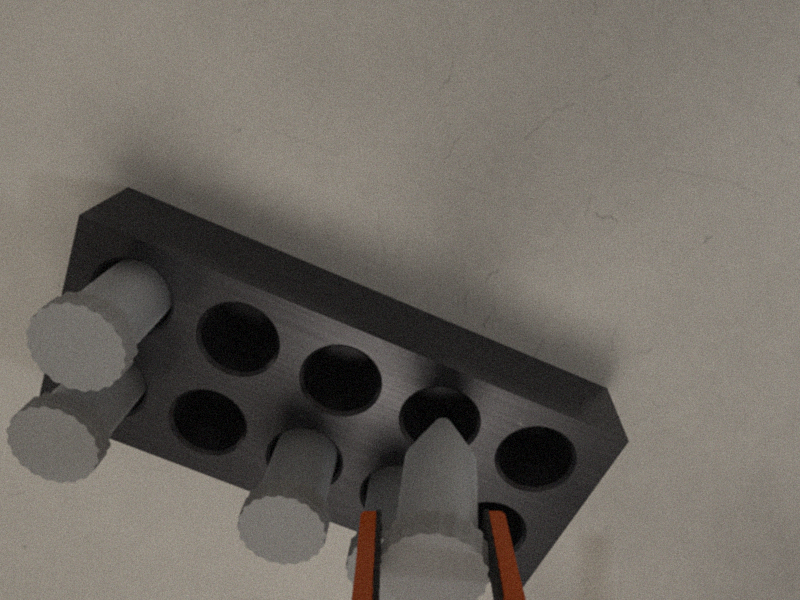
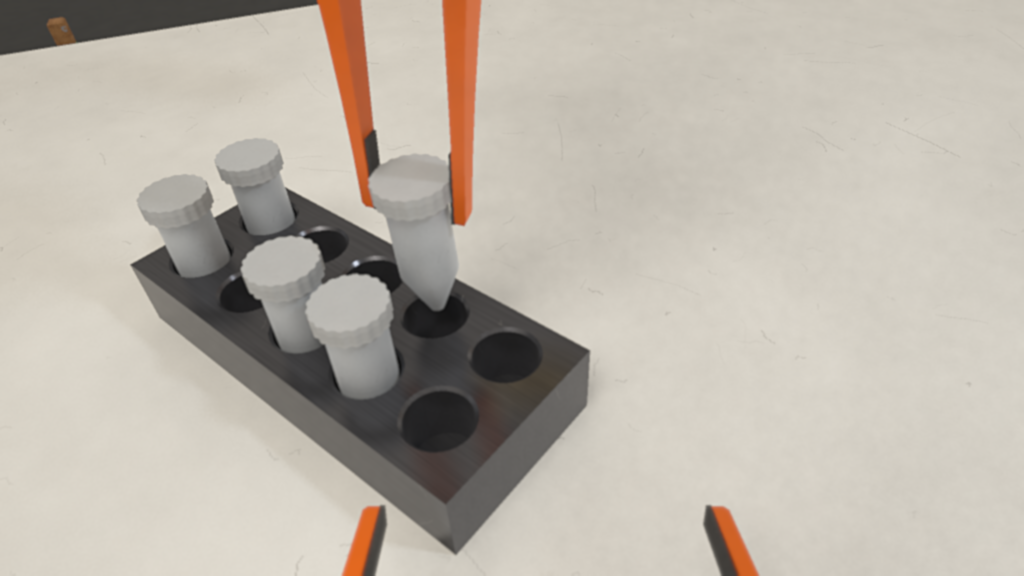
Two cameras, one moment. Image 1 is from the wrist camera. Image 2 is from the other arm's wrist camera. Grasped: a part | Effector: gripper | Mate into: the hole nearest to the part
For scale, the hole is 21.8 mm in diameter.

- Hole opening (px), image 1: [439, 421]
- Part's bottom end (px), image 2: [437, 305]
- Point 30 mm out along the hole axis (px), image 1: [437, 492]
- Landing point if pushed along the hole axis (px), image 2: [438, 311]
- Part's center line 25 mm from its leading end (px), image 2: [425, 249]
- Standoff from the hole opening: 3 mm
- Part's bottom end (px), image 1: [443, 424]
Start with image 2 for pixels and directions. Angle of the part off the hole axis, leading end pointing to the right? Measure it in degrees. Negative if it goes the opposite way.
+2
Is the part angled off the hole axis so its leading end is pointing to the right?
Yes
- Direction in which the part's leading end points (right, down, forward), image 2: [0.07, 0.72, 0.69]
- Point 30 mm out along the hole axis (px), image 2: [423, 244]
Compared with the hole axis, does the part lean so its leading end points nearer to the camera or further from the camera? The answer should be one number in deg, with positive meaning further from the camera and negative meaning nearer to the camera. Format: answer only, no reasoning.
+1
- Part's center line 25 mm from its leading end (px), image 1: [439, 485]
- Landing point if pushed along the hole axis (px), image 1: [443, 418]
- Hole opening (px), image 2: [434, 313]
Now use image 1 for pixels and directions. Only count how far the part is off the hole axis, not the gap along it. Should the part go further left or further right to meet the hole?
left
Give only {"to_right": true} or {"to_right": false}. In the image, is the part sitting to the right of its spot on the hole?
{"to_right": true}
